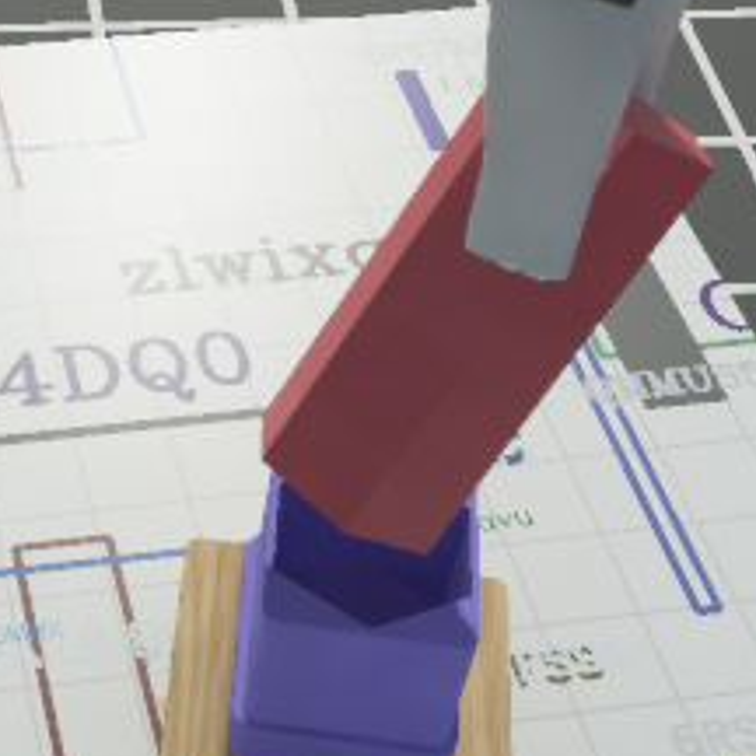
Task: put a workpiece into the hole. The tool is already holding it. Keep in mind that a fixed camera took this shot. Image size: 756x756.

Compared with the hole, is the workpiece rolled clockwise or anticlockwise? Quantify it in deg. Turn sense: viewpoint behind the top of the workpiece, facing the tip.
5.4° clockwise
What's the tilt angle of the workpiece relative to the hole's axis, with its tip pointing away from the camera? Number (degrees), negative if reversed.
-26.4
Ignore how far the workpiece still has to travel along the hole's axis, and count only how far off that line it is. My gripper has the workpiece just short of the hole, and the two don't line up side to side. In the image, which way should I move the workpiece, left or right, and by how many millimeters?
Right, 7.8 mm
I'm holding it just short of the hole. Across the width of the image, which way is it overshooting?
To the left.
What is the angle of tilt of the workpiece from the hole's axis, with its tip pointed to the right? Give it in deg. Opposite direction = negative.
-20.7
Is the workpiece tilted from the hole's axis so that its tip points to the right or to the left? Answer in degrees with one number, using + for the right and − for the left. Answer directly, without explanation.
-20.7
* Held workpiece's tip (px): [342, 483]
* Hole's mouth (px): [373, 538]
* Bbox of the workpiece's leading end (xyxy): [260, 417, 425, 552]
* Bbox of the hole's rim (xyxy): [273, 458, 471, 624]
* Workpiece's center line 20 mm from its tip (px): [402, 399]
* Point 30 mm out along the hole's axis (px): [399, 433]
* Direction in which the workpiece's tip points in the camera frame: [-0.47, 0.79, 0.39]
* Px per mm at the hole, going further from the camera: 4.0
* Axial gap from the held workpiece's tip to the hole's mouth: 14.9 mm
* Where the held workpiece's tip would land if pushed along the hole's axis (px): [331, 533]
